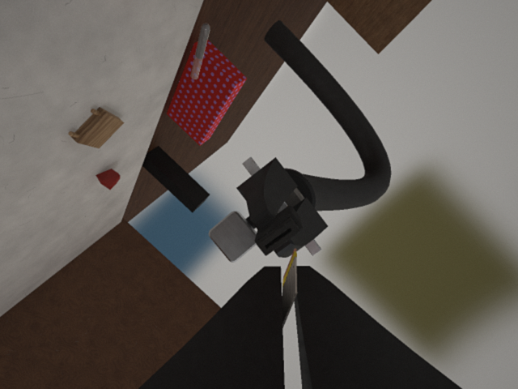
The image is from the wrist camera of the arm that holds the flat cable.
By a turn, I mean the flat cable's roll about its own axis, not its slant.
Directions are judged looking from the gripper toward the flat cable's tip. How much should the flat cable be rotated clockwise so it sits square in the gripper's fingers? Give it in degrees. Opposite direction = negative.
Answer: -22

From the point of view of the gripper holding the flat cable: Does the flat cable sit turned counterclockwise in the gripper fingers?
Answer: no

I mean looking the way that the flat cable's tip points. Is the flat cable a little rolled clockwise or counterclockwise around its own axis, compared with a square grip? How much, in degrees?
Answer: clockwise, 22°

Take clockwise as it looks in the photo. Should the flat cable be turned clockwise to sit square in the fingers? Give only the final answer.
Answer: no
